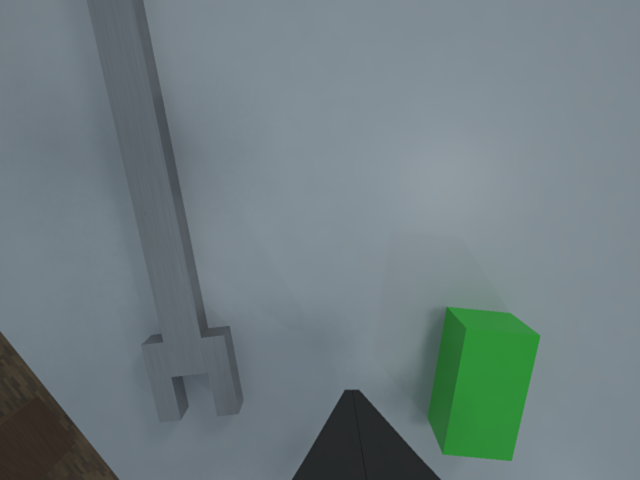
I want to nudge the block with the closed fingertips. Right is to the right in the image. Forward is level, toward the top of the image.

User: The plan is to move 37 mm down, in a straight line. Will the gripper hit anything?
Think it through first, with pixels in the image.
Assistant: Path of the gripper's tip: (351, 397) to (345, 348)
Height above the table: 15 mm to -22 mm
After 16 mm, a finger hits the table at (344, 366).
Answer: Yes.

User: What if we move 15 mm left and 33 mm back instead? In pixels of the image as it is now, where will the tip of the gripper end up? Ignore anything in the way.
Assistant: (309, 477)

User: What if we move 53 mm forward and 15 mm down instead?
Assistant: (350, 246)

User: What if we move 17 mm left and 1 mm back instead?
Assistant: (303, 400)

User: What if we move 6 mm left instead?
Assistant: (333, 397)

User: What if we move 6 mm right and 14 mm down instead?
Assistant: (362, 376)

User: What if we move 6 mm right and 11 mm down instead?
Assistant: (365, 379)
